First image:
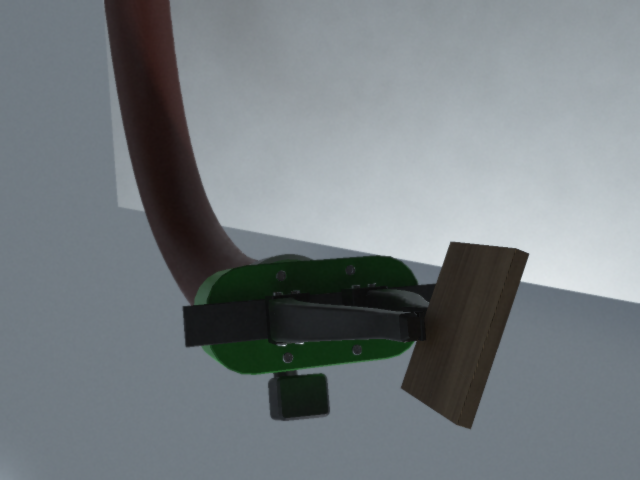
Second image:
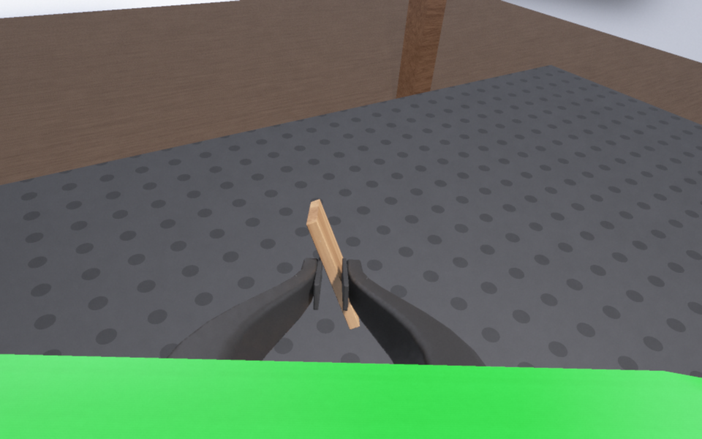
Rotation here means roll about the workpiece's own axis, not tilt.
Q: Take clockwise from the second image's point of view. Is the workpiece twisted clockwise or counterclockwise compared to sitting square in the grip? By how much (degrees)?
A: 23° counterclockwise
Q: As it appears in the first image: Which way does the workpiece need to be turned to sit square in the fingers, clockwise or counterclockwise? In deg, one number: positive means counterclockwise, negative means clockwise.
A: +23
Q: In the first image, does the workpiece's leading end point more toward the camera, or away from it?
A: toward
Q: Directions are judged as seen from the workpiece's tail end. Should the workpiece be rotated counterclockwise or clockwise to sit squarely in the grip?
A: clockwise
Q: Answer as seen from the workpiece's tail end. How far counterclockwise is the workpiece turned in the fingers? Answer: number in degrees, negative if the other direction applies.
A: +23
